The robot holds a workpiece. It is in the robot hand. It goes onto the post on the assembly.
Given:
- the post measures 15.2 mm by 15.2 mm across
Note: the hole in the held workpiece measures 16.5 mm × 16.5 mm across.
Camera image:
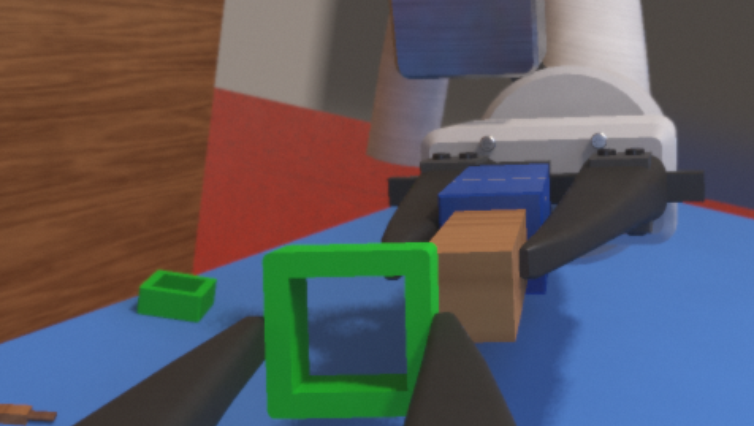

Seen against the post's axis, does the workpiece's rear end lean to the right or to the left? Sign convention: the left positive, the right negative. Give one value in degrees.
-1.9
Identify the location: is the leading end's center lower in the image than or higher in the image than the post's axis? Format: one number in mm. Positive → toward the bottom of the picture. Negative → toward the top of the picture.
1
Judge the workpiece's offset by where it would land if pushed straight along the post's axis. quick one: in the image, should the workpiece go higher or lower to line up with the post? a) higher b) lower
a
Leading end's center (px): [361, 320]
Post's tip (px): [467, 297]
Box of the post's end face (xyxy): [419, 251, 515, 343]
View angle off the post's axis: 14.4 deg
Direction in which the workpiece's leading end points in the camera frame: [0.02, -0.03, 1.00]
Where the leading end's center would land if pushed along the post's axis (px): [377, 302]
